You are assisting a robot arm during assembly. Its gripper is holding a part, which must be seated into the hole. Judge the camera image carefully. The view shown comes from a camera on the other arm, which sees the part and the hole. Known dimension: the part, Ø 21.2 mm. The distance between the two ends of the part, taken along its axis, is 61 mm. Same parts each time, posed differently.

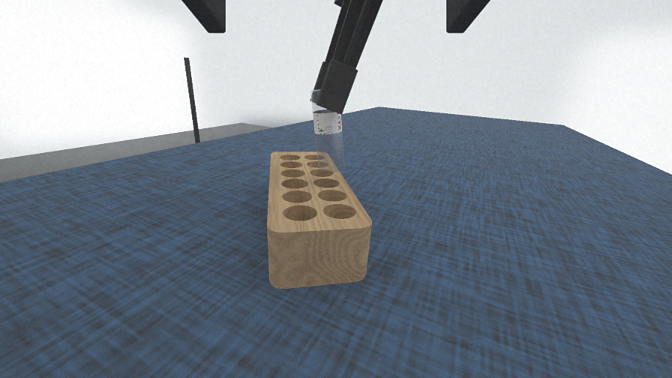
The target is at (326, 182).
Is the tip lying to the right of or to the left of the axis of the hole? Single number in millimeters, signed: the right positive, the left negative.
+4
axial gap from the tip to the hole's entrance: 12 mm

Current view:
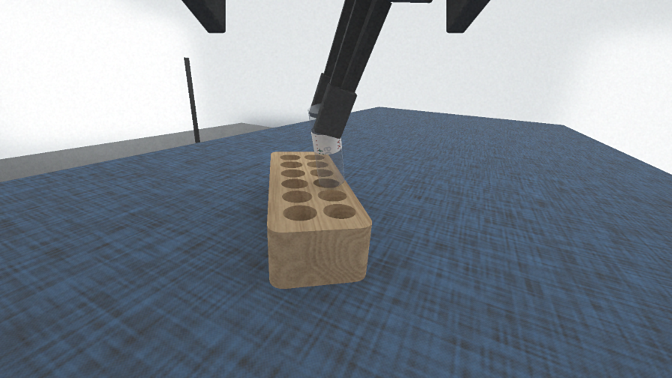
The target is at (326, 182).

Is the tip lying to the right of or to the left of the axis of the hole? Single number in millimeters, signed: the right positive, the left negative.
+4
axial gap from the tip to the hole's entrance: 3 mm

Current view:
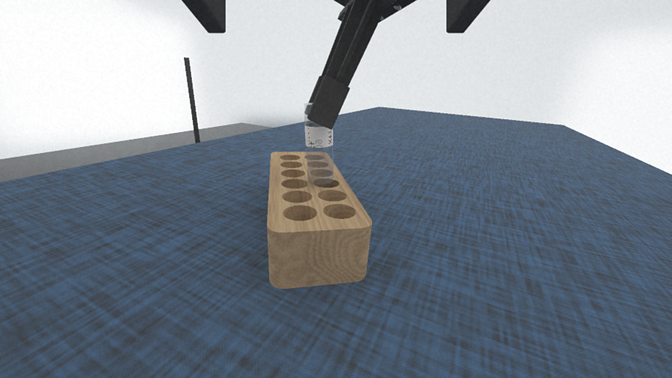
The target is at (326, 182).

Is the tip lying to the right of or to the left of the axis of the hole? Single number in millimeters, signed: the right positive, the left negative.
-5
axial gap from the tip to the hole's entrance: 2 mm

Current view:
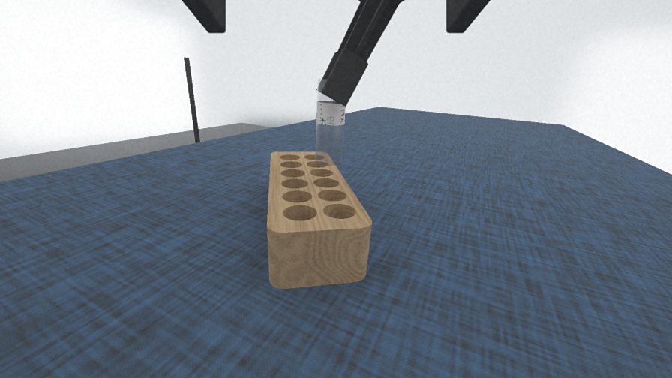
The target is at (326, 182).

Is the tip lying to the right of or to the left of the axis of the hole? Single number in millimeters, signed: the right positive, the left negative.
+1
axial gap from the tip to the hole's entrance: 19 mm

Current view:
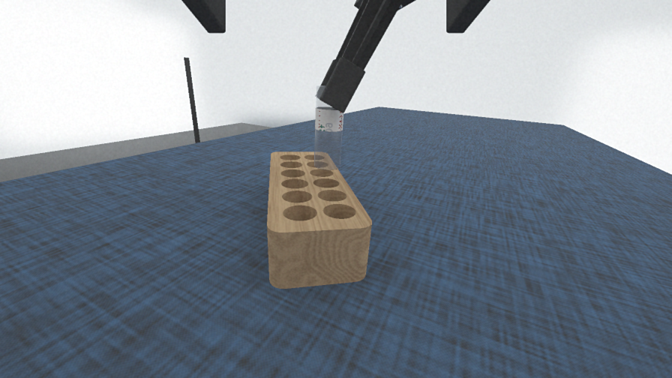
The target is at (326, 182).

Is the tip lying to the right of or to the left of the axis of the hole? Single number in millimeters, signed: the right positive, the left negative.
0
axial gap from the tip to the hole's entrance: 14 mm

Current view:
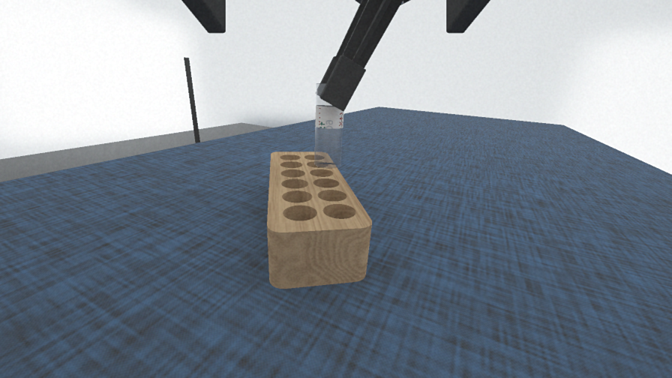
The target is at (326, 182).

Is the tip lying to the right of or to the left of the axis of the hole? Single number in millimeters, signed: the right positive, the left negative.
0
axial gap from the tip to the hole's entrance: 16 mm

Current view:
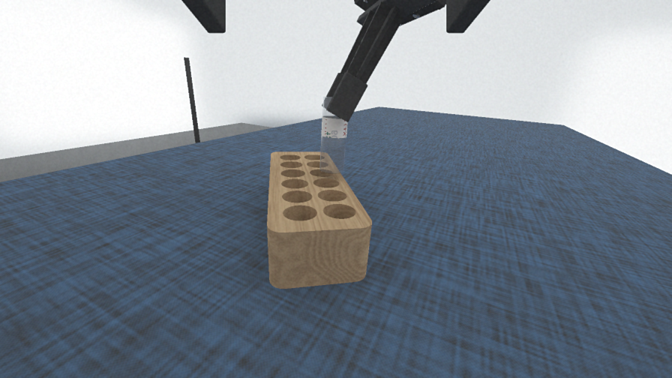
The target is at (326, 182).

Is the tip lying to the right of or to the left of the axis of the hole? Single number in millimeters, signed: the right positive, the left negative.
+4
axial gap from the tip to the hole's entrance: 5 mm

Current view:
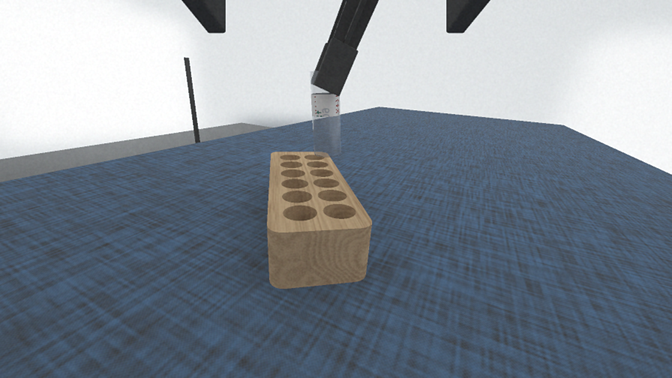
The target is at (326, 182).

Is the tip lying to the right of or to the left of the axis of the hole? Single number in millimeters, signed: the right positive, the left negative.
0
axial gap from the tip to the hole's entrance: 25 mm
